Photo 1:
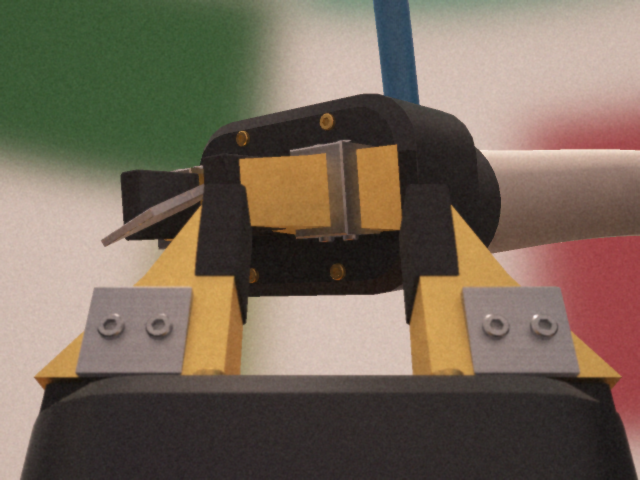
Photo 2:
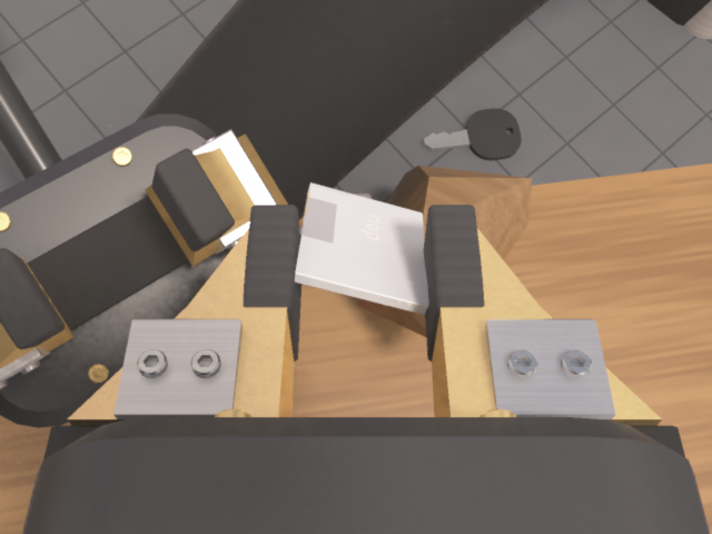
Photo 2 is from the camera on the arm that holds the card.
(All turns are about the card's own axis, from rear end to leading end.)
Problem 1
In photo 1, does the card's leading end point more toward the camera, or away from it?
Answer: toward
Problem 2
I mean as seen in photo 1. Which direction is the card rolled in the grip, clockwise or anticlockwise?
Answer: anticlockwise
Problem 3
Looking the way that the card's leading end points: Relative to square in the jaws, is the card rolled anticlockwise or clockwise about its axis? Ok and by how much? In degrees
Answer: clockwise, 16°
